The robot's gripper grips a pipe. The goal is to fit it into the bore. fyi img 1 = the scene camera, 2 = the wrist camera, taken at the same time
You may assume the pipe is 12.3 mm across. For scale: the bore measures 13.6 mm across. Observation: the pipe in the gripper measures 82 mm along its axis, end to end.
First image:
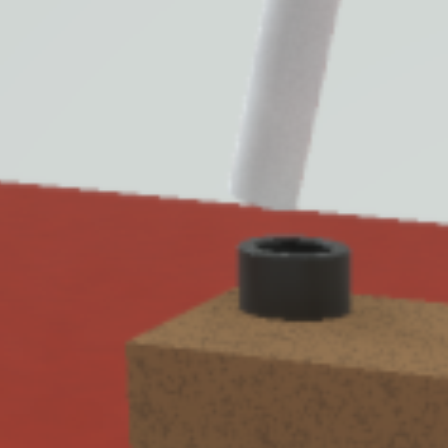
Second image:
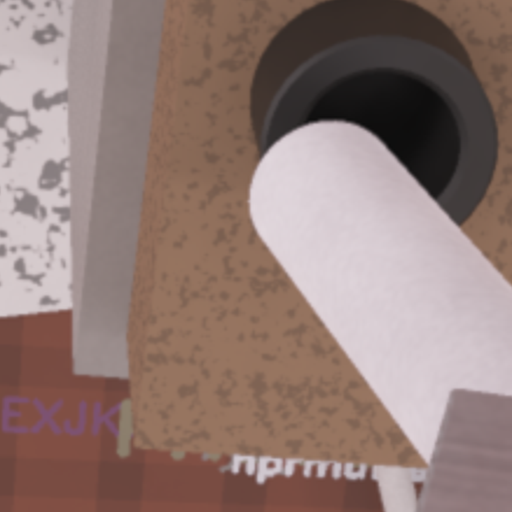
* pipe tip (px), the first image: [262, 198]
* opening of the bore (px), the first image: [294, 245]
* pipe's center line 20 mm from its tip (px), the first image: [285, 86]
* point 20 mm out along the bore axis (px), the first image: [293, 130]
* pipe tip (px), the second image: [323, 192]
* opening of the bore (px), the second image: [381, 151]
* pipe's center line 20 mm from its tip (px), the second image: [412, 301]
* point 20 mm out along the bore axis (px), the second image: [414, 249]
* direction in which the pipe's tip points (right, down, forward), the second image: [-0.43, -0.49, 0.76]
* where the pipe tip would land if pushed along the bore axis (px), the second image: [313, 156]
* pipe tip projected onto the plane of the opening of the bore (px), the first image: [262, 243]
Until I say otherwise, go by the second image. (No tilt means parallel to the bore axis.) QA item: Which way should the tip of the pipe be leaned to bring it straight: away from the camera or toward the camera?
The tip should be leaned 5° away from the camera.
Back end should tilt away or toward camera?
toward
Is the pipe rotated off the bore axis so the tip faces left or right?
left
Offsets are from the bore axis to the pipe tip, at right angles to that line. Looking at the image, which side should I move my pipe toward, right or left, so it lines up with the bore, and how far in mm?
Right, 5 mm
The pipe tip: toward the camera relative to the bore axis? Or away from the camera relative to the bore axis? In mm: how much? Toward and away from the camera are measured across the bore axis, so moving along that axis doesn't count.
1 mm toward
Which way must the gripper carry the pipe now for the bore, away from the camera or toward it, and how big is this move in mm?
Away from the camera, 1 mm.
